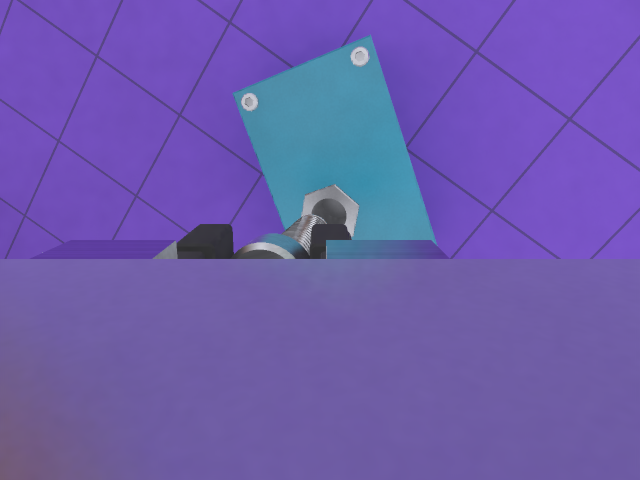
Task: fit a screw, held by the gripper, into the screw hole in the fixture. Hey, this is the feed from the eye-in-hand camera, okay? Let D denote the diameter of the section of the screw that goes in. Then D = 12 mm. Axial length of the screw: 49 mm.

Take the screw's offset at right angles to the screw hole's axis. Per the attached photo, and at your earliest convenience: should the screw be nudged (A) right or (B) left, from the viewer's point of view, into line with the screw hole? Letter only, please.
A

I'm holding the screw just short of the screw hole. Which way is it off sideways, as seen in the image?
Left.

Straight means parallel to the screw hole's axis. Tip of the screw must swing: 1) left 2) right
1
